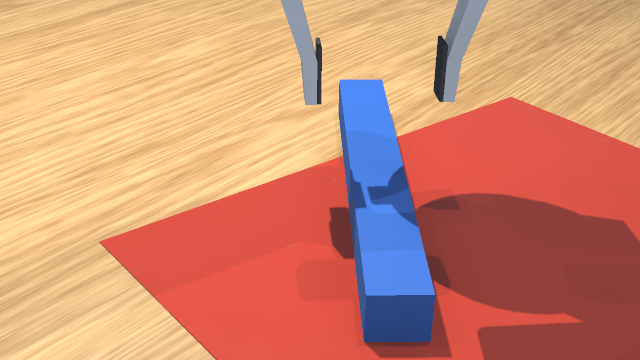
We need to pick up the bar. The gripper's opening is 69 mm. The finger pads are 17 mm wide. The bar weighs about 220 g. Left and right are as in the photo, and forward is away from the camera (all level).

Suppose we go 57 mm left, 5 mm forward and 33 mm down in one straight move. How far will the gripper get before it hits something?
All the way
